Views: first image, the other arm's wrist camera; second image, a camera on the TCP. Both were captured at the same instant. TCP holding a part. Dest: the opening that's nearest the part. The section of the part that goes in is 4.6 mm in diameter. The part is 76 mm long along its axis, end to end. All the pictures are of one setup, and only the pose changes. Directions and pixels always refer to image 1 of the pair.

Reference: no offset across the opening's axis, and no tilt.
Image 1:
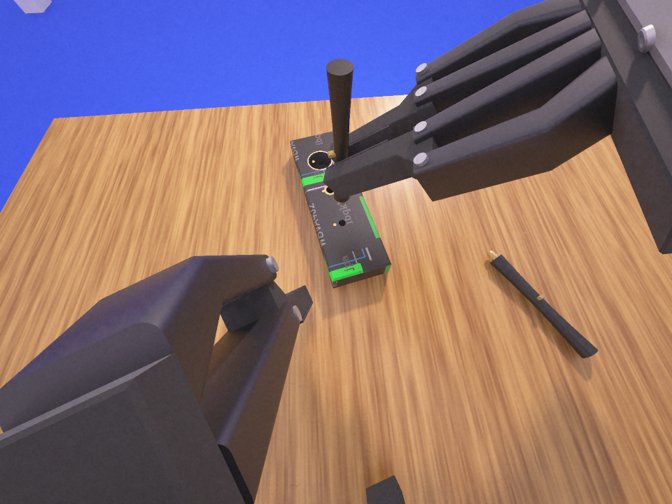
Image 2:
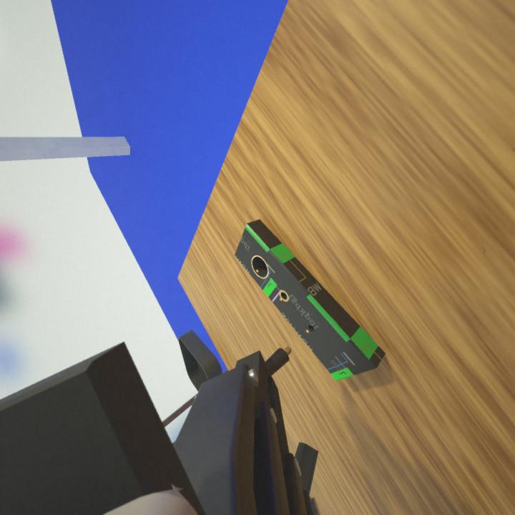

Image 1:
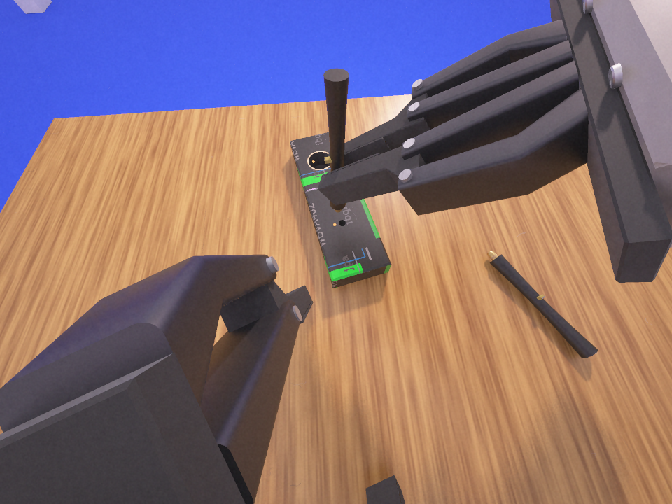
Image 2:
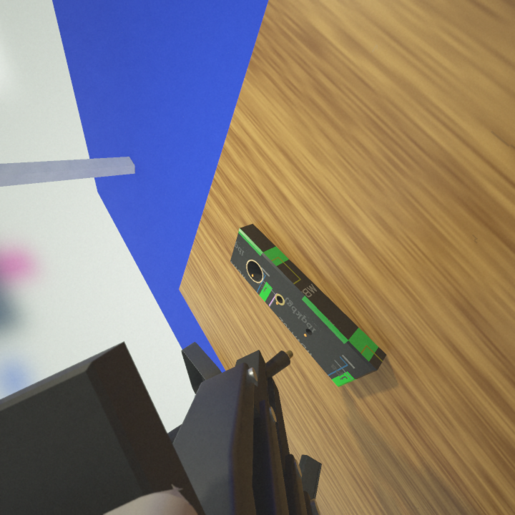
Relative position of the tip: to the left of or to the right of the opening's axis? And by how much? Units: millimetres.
Left, 2.5 mm
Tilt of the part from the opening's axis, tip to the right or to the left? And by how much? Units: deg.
Left, 1°
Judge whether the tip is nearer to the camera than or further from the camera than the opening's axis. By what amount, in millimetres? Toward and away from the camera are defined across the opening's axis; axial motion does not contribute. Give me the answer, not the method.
Nearer, 2.6 mm
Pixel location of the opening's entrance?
(342, 222)
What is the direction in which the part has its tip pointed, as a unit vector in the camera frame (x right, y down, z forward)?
[0.00, 0.52, 0.86]
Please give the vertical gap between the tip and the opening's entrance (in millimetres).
19.2 mm

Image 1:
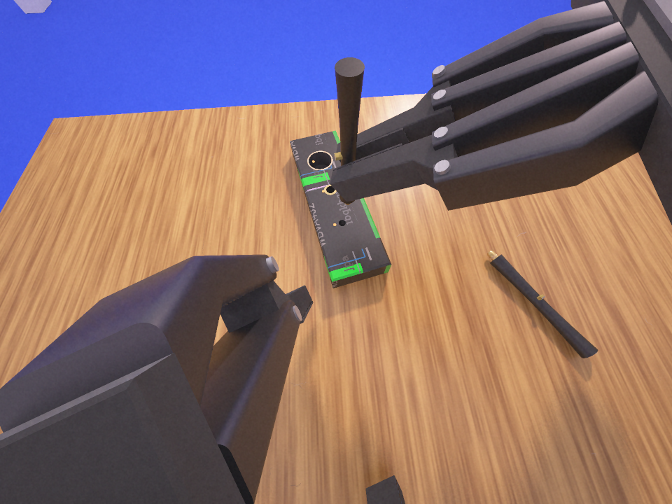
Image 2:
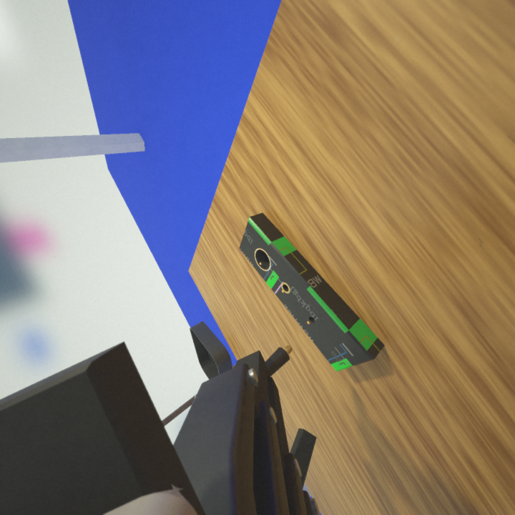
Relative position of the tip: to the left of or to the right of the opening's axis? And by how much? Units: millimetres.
Right, 3.3 mm
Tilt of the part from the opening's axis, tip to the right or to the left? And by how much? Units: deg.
0°
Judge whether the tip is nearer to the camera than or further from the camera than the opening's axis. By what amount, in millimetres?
Nearer, 3.5 mm
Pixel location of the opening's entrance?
(342, 222)
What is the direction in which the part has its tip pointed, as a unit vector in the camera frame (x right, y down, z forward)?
[0.02, 0.39, 0.92]
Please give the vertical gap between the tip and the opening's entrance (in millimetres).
28.4 mm
